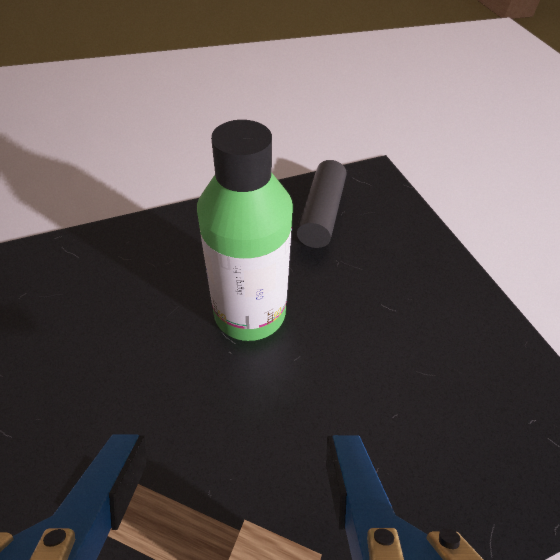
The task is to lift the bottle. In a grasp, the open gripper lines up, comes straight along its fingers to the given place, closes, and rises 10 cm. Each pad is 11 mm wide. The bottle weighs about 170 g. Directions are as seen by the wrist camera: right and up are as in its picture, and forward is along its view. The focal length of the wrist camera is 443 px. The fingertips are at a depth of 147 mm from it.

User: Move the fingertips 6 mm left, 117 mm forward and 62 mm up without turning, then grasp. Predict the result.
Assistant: It's held firmly, and lifts cleanly.
